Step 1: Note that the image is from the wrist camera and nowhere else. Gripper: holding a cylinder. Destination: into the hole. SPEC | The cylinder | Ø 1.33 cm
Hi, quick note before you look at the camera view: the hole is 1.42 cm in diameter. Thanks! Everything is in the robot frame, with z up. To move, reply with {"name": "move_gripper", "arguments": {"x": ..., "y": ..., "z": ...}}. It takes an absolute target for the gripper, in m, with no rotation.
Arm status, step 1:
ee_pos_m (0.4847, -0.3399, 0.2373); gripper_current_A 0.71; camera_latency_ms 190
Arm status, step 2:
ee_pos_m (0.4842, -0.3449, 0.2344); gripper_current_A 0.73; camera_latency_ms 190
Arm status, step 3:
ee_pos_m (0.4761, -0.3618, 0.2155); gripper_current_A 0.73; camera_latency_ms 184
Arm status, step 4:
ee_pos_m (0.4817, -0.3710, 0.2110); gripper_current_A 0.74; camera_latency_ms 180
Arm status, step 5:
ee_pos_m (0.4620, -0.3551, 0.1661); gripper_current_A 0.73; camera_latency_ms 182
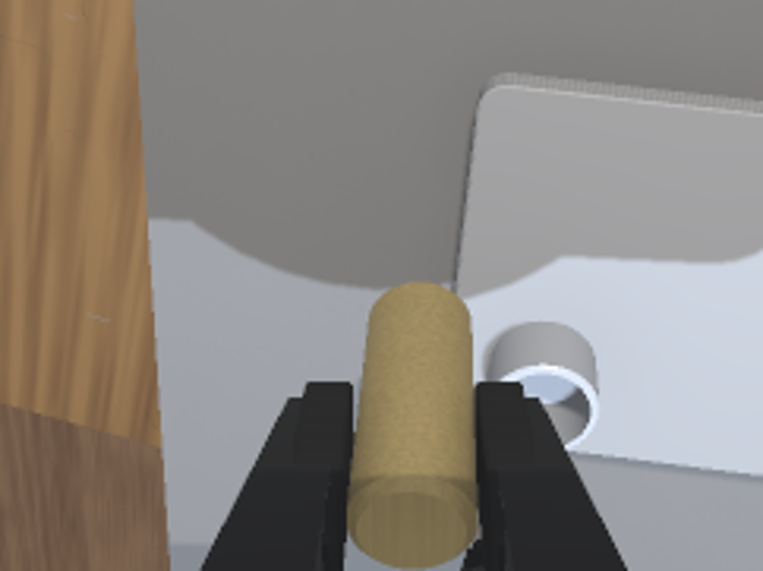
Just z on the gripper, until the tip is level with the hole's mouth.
{"name": "move_gripper", "arguments": {"x": 0.4620, "y": -0.3551, "z": 0.1536}}

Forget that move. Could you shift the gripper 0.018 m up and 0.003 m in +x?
{"name": "move_gripper", "arguments": {"x": 0.4650, "y": -0.3551, "z": 0.1841}}

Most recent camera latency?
182 ms
